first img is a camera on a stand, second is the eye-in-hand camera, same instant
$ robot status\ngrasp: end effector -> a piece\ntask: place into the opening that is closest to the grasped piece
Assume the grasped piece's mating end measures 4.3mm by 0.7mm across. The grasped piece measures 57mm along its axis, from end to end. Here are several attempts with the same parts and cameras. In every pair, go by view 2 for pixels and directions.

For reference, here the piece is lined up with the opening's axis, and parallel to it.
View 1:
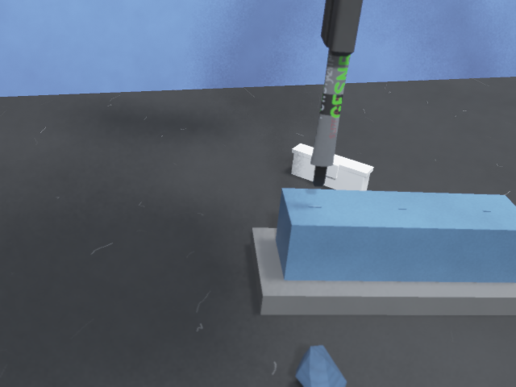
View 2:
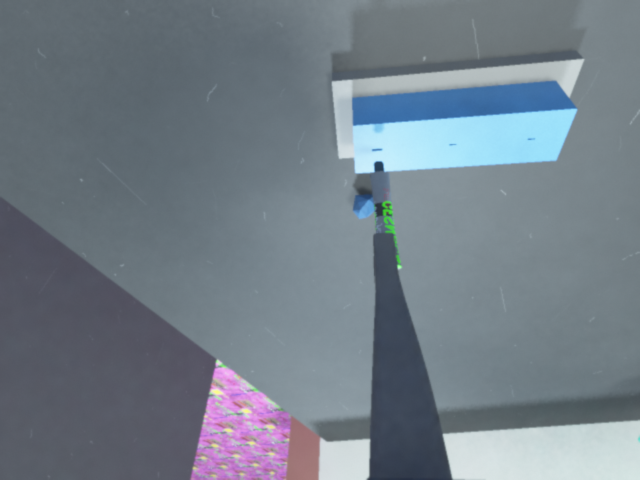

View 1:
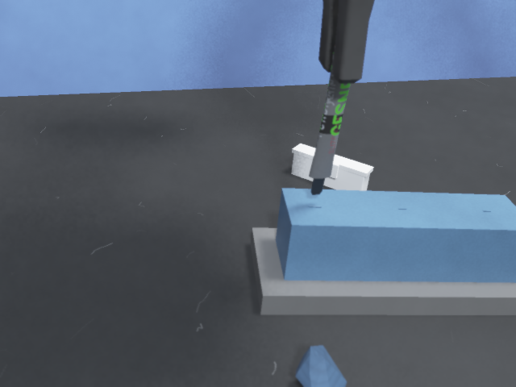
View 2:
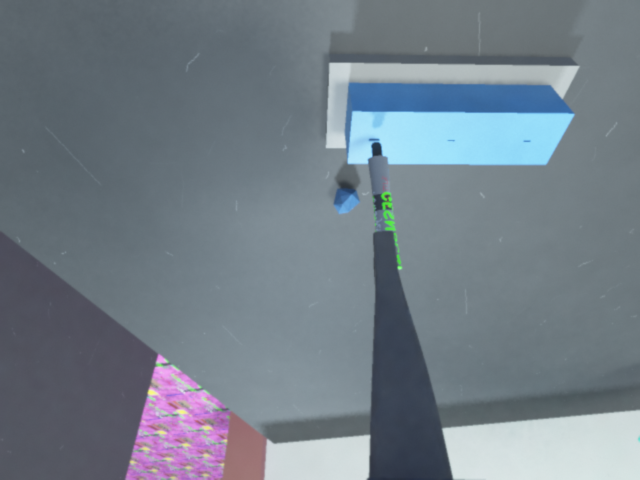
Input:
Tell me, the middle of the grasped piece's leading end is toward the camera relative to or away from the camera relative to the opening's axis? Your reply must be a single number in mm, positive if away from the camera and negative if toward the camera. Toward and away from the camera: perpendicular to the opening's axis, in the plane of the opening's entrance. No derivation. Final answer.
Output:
-1.6

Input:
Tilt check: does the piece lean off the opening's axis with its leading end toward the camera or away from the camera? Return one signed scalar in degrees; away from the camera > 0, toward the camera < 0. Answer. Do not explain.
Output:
-11

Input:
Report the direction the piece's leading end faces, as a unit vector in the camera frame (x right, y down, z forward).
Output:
[-0.01, -0.86, 0.51]

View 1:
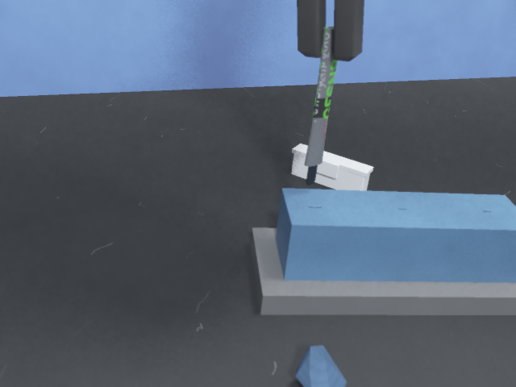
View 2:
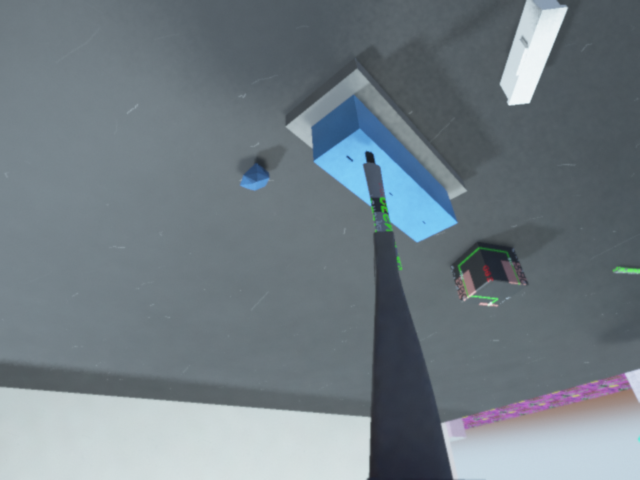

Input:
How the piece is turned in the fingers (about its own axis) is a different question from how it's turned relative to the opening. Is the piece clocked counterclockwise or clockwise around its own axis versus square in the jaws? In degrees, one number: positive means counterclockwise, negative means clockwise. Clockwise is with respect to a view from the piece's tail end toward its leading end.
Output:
-25

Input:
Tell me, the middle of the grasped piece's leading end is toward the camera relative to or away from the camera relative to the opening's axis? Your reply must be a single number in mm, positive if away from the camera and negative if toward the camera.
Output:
-5.4

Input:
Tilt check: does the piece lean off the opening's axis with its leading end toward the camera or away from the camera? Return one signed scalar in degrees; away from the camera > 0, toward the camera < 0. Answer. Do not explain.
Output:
0

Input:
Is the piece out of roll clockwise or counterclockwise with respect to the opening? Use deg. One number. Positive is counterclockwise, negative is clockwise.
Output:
+29

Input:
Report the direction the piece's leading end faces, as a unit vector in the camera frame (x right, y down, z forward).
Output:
[-0.06, -0.81, 0.59]
